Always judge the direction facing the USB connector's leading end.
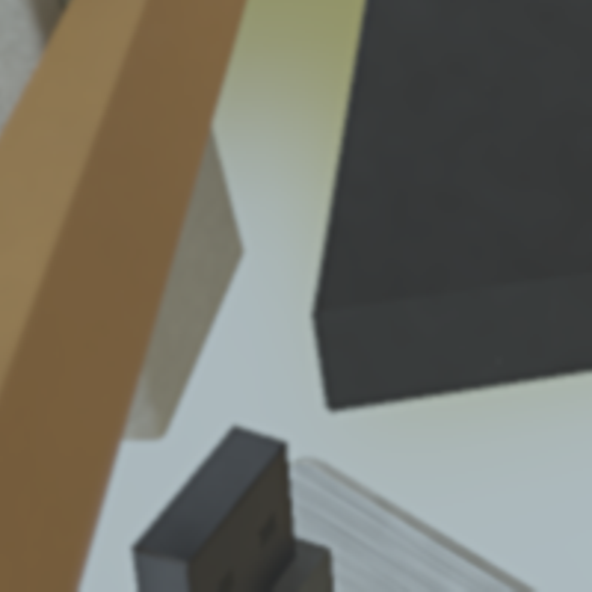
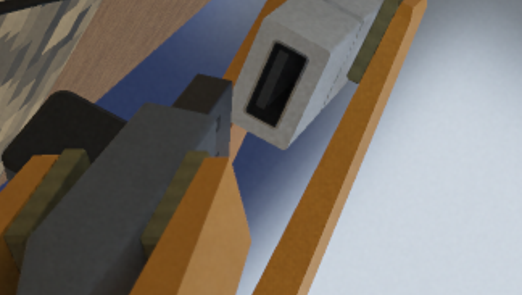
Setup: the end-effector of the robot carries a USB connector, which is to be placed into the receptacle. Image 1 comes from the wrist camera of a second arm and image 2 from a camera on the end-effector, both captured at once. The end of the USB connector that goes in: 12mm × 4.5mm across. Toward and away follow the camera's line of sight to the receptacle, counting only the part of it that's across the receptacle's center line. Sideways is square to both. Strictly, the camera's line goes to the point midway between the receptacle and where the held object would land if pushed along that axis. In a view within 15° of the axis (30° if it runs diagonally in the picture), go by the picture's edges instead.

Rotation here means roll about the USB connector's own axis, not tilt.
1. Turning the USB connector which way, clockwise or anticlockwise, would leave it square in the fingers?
Clockwise
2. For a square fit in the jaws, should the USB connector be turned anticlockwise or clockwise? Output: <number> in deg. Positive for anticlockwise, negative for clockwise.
-13
